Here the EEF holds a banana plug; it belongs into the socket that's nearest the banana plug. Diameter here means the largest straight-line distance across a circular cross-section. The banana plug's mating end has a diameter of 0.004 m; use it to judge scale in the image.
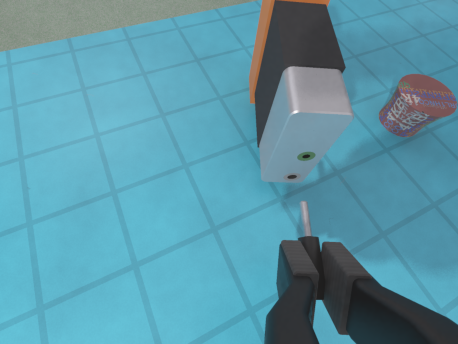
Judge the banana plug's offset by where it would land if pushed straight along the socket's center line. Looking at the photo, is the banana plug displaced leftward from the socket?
Yes
